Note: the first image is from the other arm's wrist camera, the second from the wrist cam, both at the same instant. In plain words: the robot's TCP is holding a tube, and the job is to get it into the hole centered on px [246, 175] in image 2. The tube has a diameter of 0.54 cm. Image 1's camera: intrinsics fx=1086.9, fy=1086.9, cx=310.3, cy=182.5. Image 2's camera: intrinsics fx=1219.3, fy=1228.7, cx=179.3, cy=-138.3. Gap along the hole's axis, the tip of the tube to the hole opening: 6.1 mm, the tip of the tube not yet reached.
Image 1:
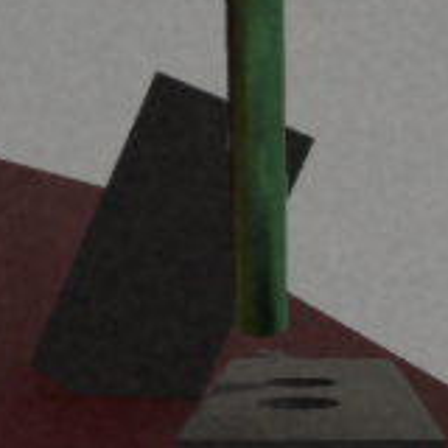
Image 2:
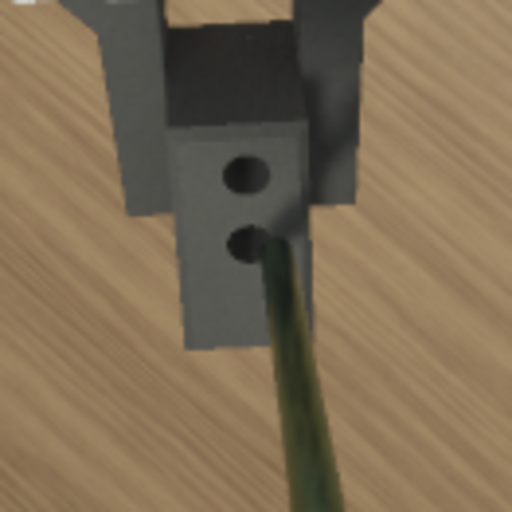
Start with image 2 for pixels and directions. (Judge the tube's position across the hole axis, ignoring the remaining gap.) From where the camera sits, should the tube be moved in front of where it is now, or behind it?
in front

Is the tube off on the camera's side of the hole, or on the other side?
the other side

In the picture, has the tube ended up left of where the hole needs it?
No

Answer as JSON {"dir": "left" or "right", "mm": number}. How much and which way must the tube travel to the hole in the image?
{"dir": "left", "mm": 4}

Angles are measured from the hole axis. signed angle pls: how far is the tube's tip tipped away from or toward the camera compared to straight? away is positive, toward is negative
+22.0°
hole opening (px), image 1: (298, 402)
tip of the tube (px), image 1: (260, 324)
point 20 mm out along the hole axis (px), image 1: (298, 179)
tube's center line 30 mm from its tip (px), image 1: (255, 25)
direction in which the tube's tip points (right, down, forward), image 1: [0.00, 0.94, 0.33]
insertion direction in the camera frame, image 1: [0.00, 1.00, -0.05]
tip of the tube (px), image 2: (276, 254)
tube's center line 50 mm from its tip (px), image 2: (300, 402)
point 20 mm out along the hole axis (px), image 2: (253, 264)
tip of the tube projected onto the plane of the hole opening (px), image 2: (273, 227)
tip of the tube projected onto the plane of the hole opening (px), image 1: (260, 386)
